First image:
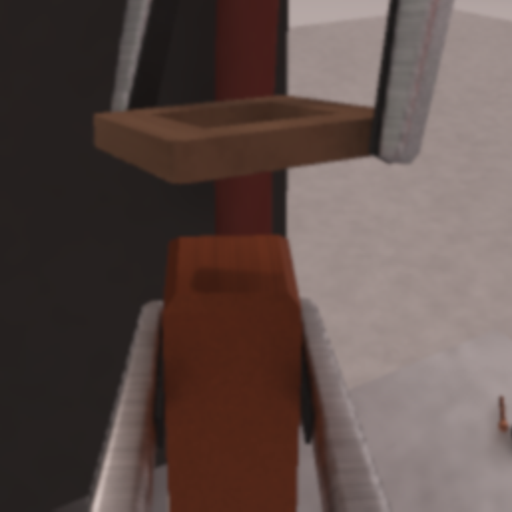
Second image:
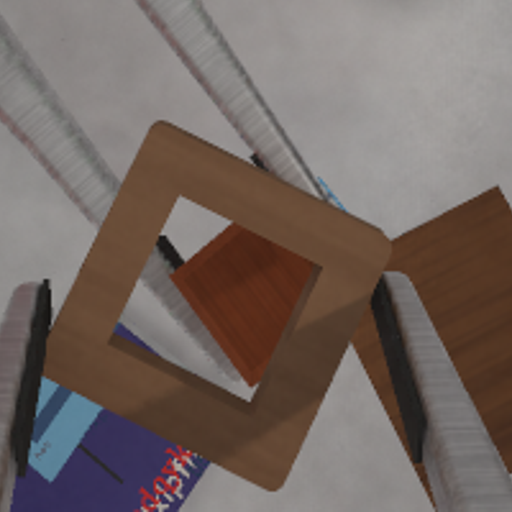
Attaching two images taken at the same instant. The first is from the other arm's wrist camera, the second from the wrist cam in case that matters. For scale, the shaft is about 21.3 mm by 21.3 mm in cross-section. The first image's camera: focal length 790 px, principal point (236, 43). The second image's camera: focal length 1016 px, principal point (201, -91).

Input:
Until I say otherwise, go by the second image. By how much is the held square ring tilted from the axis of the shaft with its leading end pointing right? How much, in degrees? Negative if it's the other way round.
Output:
-10.4

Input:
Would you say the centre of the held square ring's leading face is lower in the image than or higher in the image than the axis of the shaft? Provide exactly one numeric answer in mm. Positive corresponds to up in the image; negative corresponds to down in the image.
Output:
1.7

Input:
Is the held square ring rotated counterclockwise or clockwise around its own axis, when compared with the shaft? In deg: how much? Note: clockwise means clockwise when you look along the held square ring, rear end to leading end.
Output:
24.2° counterclockwise

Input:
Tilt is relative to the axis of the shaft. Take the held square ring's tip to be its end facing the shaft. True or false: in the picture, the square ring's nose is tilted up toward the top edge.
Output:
True

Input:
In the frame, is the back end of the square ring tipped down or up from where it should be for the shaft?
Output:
down

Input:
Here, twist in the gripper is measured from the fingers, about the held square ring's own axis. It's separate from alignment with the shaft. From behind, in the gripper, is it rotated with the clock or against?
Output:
with

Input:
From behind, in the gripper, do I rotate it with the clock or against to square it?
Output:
against
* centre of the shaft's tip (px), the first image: (230, 262)
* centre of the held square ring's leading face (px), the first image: (242, 148)
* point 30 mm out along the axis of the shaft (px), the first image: (229, 90)
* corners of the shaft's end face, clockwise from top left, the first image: (179, 236), (278, 235), (288, 291), (175, 294)
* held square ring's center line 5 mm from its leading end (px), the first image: (241, 116)
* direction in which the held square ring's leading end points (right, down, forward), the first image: [0.05, 1.00, 0.03]
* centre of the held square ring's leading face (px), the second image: (214, 293)
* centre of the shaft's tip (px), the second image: (258, 289)
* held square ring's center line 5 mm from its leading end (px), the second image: (215, 304)
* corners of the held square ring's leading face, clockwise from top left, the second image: (155, 115), (388, 232), (274, 477), (37, 356)
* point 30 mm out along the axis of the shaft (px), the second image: (233, 315)
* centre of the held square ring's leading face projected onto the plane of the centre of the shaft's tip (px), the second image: (235, 278)
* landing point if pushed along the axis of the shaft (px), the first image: (242, 274)

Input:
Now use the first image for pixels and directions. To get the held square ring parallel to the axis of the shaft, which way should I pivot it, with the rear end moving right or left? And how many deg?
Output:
2.7° right

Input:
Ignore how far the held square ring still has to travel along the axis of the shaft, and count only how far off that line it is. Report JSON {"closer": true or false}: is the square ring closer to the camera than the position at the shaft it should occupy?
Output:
{"closer": true}

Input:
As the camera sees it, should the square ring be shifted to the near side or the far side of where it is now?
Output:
the far side
